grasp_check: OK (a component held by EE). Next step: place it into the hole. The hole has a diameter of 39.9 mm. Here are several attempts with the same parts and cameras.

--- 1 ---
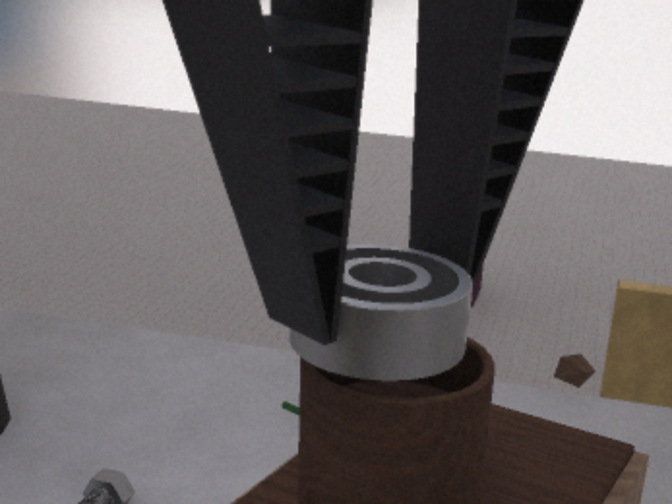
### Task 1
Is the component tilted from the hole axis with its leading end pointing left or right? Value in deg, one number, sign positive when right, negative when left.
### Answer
-1

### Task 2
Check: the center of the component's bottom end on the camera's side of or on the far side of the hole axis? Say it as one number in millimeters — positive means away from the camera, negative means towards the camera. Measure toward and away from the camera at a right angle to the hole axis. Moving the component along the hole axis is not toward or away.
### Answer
-4.6

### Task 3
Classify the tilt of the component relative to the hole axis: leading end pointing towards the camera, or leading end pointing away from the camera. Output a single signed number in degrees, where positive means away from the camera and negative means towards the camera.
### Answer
1
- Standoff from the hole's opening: 5.9 mm

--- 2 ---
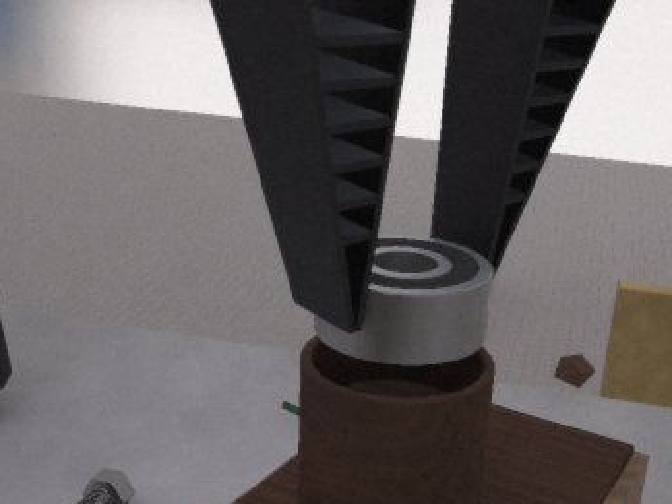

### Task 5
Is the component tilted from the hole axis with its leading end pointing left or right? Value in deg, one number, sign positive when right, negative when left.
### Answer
0

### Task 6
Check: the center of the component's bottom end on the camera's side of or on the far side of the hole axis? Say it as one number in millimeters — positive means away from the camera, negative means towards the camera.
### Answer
-0.1

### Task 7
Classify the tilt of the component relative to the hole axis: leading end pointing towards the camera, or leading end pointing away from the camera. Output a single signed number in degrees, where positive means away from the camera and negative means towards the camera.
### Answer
0
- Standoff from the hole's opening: 7.4 mm

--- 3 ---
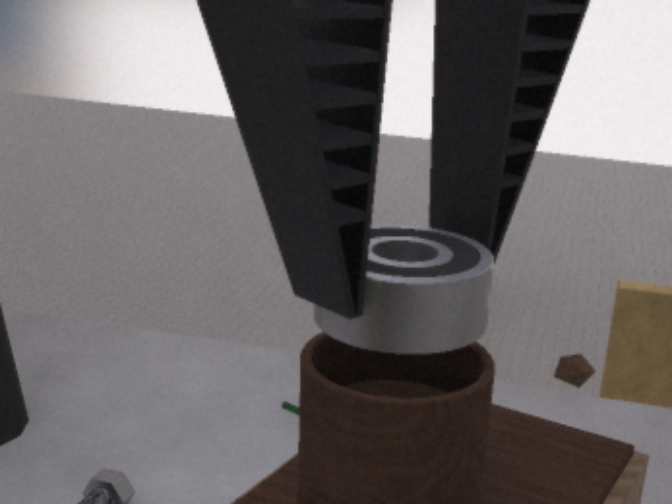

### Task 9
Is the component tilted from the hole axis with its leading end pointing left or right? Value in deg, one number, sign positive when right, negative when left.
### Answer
0

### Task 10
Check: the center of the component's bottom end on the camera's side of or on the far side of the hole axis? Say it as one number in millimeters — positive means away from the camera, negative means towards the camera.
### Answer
0.0

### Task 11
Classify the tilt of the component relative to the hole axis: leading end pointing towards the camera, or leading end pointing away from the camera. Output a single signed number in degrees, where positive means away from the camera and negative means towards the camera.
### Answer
0
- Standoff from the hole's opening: 9.9 mm

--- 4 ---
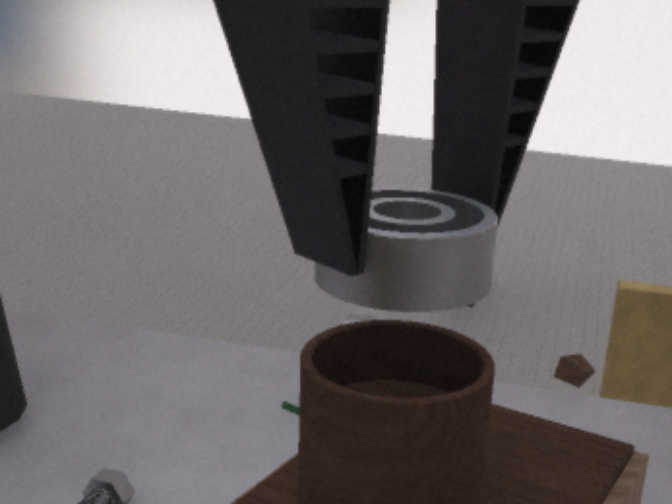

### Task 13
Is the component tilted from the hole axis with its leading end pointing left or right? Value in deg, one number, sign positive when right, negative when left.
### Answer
0

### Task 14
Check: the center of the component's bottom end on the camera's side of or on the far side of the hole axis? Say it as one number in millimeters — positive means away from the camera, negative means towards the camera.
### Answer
0.1

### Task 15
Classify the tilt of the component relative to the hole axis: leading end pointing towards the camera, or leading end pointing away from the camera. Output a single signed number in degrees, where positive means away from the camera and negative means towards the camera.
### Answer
0
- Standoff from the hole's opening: 19.2 mm

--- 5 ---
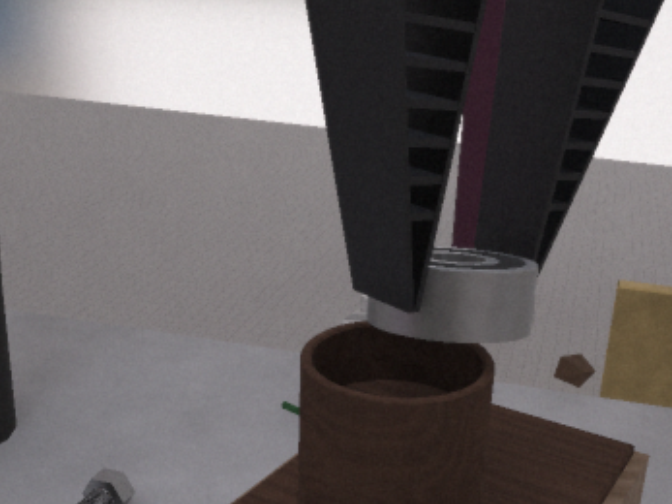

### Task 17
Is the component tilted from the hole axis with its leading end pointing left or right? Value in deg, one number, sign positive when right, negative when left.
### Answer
0

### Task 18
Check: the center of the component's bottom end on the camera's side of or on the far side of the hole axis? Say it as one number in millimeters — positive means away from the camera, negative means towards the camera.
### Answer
9.4

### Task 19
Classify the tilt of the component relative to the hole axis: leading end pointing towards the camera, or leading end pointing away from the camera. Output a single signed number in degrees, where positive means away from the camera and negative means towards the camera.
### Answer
-11
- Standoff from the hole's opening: 5.4 mm

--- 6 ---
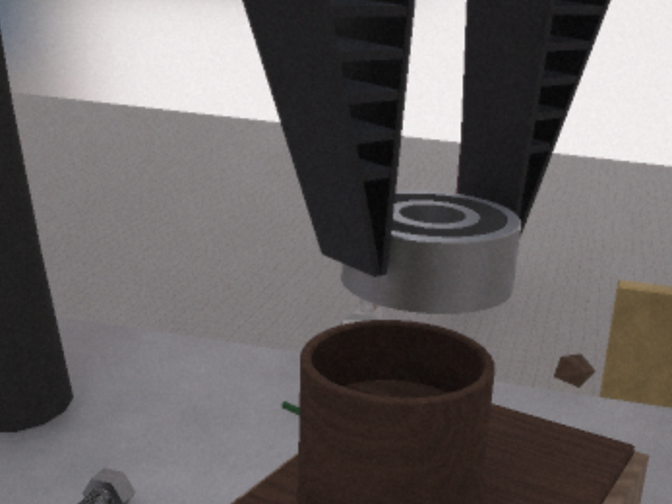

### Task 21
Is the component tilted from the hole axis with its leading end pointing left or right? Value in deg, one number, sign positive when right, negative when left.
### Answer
0

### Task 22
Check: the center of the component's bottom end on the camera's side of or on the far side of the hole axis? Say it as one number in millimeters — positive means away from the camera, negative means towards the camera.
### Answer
4.4

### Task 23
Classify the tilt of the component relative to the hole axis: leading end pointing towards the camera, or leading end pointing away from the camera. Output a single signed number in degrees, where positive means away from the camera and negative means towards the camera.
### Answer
0
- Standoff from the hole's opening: 17.6 mm

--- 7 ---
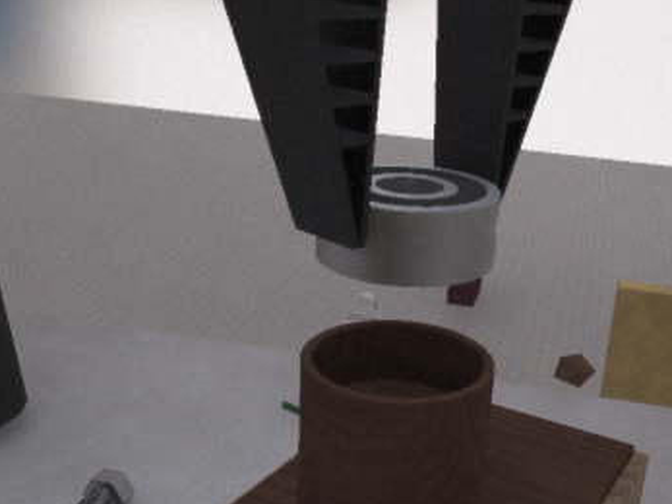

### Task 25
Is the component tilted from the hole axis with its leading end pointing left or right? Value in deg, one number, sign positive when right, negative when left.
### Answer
0

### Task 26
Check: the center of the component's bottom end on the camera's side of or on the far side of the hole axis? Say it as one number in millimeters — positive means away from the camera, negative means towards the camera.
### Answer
-0.1

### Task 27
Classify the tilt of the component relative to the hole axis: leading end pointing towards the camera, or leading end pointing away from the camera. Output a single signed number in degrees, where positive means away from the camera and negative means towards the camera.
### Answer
0
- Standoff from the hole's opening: 24.8 mm

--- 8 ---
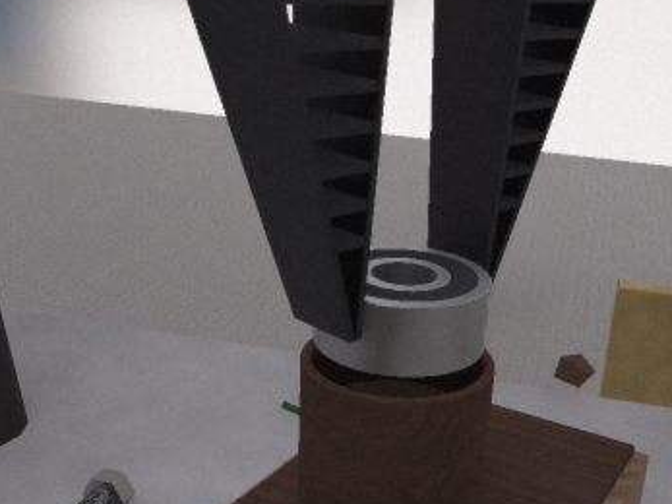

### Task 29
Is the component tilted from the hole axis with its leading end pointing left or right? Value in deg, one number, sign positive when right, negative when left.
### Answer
0

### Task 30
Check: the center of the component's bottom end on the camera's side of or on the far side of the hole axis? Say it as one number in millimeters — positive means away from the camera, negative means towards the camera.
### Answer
0.0

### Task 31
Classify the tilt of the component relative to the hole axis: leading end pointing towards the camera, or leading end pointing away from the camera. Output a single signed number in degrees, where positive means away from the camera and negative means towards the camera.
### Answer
0
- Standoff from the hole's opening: 4.7 mm
